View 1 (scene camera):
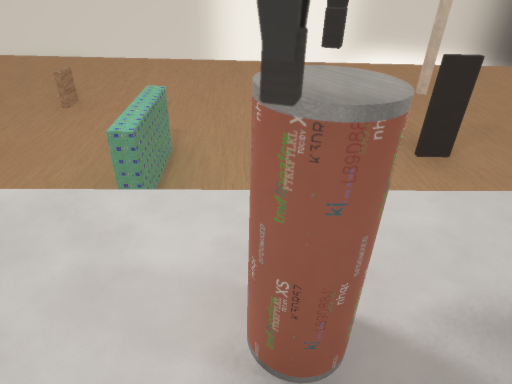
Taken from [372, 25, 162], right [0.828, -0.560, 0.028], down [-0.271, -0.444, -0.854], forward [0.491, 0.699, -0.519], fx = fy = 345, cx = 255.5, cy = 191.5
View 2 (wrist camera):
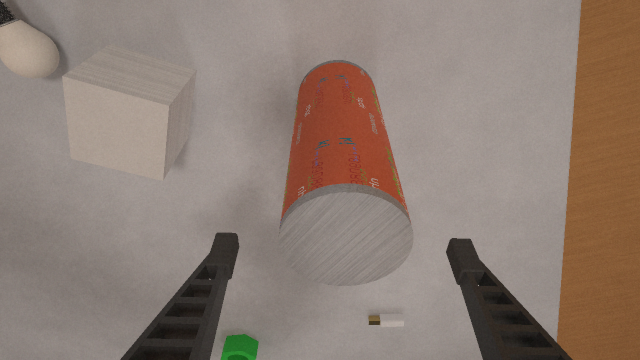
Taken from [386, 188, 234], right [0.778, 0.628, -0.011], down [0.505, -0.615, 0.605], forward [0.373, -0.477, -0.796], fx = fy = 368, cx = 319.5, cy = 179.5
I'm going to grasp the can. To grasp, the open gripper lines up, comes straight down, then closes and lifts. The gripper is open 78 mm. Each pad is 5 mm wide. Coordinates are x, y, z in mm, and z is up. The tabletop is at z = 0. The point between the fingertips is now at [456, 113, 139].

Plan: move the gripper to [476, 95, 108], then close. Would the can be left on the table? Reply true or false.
true

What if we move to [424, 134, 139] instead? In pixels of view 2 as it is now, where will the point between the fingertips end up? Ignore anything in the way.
[309, 163]

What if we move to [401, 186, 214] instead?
[494, 123]

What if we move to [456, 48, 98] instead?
[261, 250]

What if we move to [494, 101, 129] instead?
[388, 277]
